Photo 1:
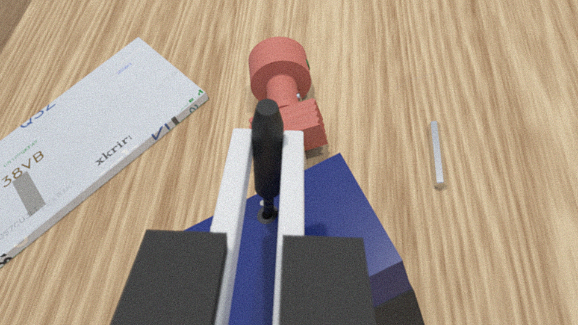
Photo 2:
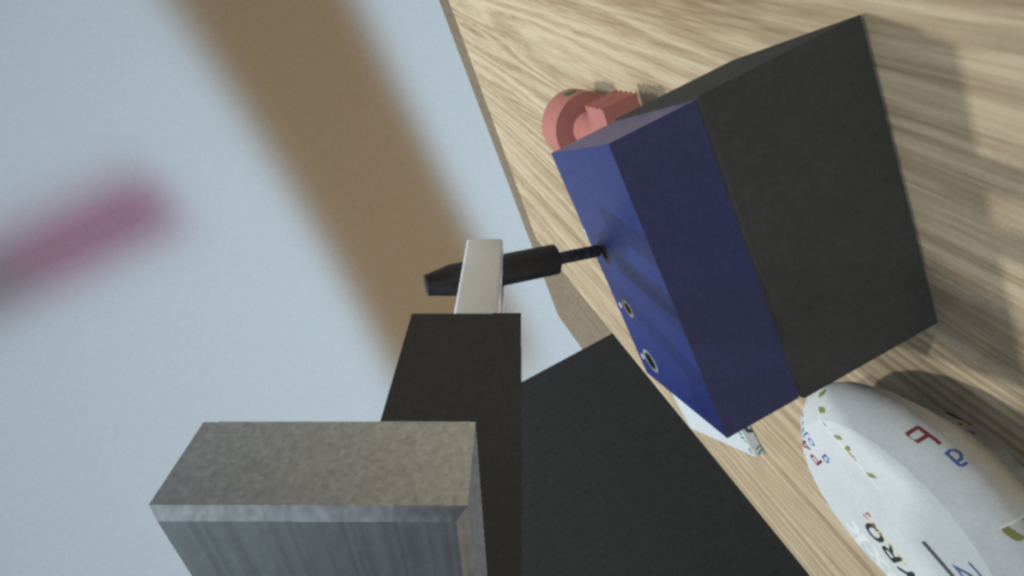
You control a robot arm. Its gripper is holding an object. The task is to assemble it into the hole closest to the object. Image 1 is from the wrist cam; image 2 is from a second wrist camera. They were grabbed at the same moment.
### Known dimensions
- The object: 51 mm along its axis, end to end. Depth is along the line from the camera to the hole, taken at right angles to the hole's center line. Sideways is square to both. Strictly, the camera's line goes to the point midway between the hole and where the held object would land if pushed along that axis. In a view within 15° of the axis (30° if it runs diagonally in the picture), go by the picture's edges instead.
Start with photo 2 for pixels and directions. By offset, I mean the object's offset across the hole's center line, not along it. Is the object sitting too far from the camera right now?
Yes

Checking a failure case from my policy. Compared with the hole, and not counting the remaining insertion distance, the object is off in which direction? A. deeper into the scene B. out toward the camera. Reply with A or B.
A

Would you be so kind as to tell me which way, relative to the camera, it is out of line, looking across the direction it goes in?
Away from the camera

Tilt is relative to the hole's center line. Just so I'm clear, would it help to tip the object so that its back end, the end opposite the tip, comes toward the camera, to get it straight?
No

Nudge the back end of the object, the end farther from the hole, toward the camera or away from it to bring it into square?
Away from it

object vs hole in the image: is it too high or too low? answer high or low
high

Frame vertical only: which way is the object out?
Toward the top

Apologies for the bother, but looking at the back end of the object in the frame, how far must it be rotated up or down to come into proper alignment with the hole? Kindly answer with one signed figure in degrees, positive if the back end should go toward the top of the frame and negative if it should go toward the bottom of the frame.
-14.5°

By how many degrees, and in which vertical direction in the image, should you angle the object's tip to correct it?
14.5° up

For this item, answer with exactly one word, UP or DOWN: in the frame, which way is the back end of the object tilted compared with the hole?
UP
